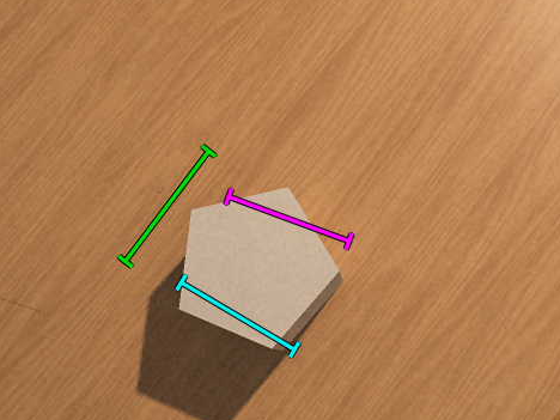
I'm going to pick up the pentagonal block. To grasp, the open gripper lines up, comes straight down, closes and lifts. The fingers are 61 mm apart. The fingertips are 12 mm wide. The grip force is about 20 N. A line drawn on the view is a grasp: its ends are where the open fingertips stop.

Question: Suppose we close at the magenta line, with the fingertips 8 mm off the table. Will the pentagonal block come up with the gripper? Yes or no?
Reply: No
